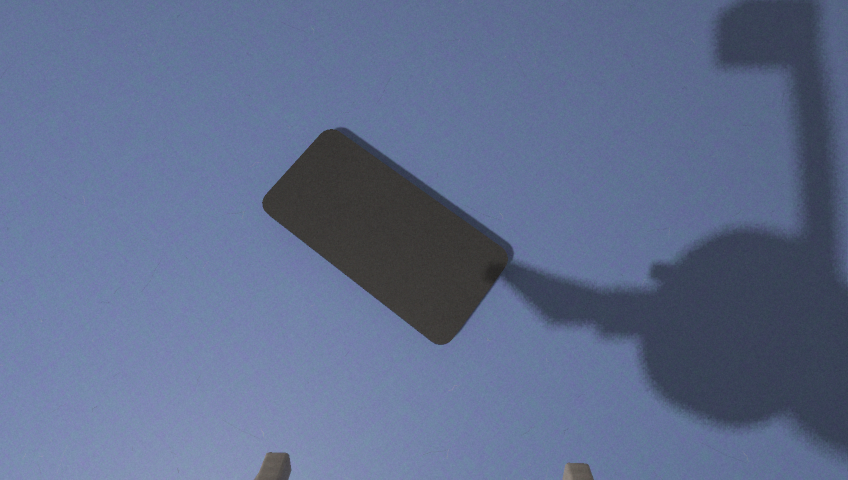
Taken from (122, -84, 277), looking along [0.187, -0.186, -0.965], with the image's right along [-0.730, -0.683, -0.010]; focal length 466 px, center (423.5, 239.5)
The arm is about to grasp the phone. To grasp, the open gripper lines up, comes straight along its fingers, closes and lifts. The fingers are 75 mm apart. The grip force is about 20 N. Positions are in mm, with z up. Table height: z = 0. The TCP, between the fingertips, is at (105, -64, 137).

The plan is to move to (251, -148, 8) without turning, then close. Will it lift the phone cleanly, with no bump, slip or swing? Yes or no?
No

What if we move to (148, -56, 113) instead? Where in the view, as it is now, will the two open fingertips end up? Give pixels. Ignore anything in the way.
(208, 371) and (428, 378)

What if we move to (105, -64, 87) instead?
(328, 435) and (526, 442)
